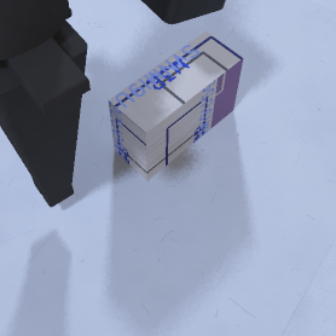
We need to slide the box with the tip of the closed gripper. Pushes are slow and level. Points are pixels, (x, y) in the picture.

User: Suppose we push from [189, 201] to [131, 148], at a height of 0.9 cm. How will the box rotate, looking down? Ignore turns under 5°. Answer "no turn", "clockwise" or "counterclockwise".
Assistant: clockwise
